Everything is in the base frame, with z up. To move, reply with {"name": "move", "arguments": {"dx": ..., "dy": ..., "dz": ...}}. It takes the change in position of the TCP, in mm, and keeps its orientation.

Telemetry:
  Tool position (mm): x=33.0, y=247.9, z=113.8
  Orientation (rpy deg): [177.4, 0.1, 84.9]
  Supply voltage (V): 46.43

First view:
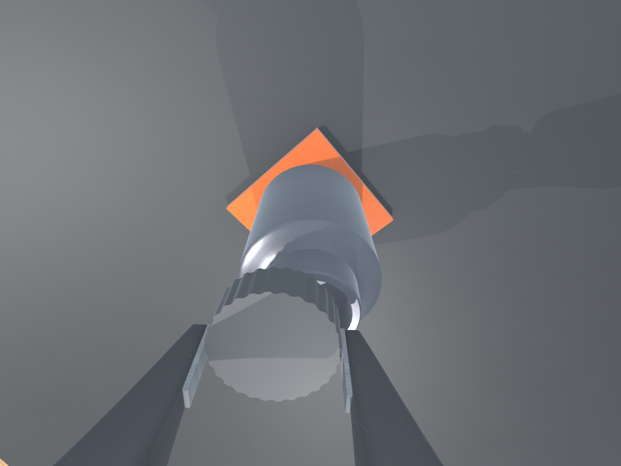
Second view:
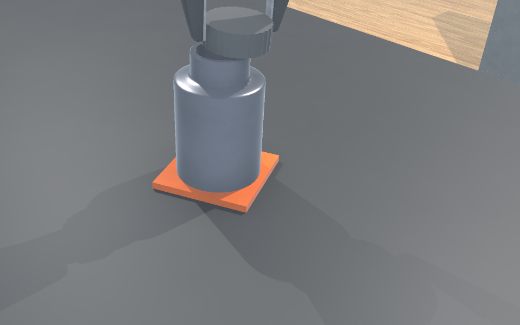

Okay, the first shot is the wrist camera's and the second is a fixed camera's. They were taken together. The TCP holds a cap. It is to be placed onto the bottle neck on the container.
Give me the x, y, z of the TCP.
x=33.0, y=247.9, z=113.8
